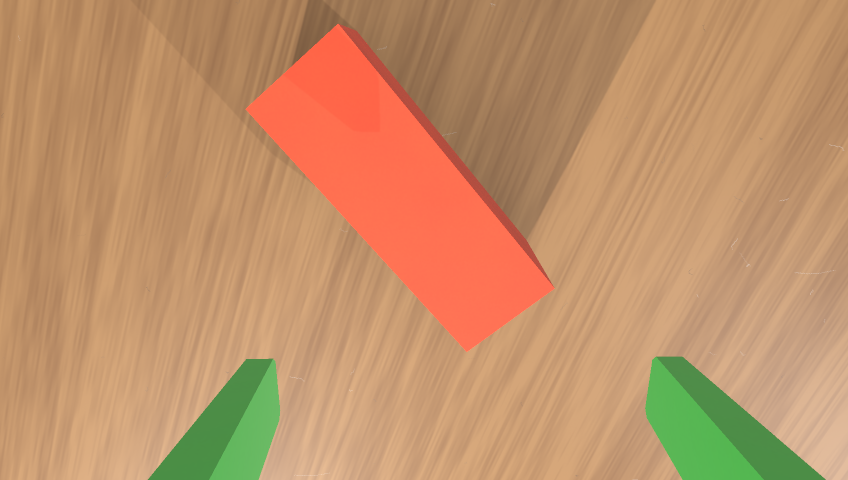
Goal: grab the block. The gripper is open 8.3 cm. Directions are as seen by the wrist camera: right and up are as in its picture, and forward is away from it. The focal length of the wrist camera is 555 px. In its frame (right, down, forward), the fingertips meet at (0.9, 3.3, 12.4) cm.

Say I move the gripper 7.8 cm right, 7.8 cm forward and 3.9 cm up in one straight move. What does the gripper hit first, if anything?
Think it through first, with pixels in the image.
Path of the gripper's tip: (463, 385) to (663, 223)
Height above the table: 8.8 cm to 0.3 cm
After 6.1 cm, a finger hits the block at (450, 302).
Answer: The block

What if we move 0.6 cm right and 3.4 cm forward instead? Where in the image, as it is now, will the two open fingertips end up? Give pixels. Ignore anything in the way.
(329, 354) and (620, 353)

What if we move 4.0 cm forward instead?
(313, 350) and (593, 348)

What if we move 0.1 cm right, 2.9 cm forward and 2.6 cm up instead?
(311, 263) and (611, 262)
